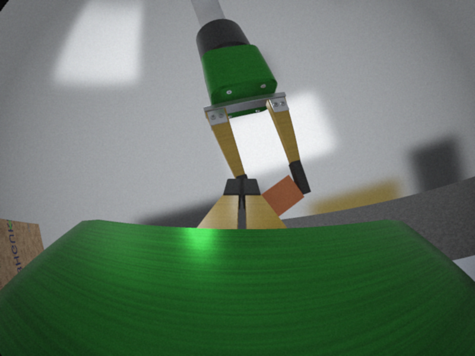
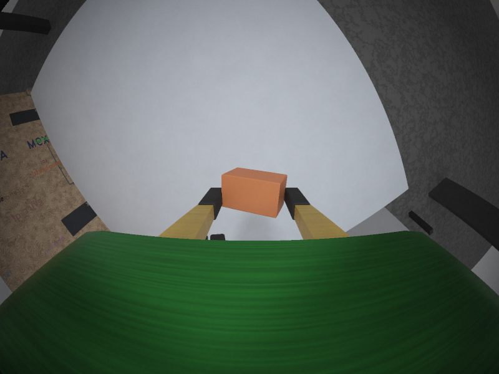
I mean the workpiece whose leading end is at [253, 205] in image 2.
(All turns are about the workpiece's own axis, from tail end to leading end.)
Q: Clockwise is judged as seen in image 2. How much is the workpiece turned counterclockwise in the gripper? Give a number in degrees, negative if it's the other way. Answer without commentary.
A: -19.3
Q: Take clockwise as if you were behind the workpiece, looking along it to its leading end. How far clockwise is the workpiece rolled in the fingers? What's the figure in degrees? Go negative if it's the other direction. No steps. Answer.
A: 19.3
